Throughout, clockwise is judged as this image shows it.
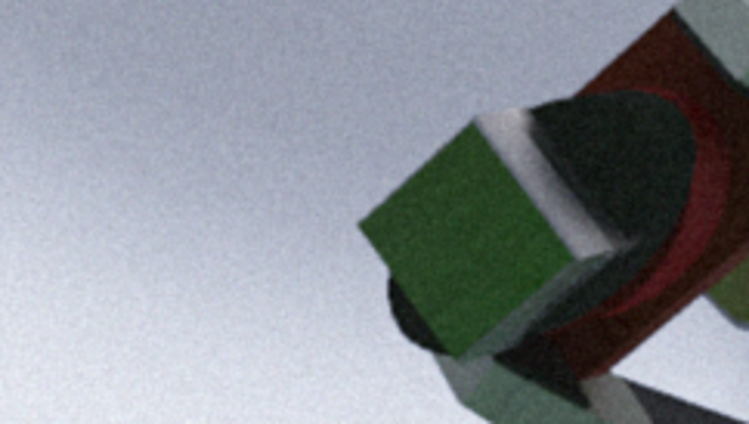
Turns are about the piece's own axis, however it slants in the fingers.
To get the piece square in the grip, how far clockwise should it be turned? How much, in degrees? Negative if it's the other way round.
-10
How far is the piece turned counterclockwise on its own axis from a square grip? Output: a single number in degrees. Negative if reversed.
-10
